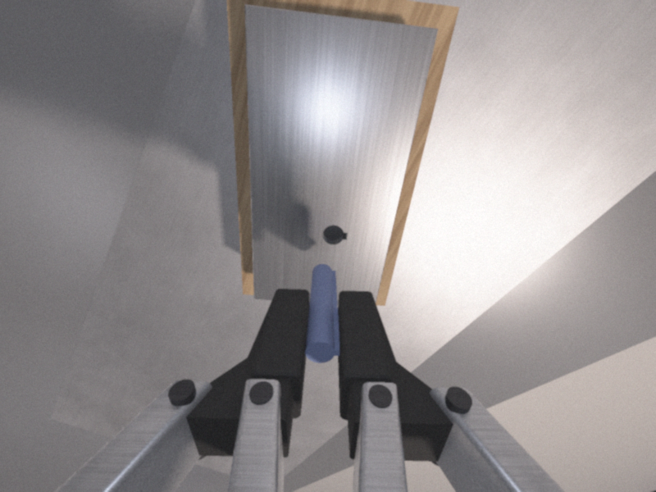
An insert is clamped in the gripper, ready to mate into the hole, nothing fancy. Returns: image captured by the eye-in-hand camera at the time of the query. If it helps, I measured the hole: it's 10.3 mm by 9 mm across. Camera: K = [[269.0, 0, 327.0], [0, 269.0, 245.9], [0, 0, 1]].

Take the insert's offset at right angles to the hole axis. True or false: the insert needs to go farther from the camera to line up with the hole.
False
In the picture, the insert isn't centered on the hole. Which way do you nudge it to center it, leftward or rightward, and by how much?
Rightward, 4.5 mm
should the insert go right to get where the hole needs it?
yes
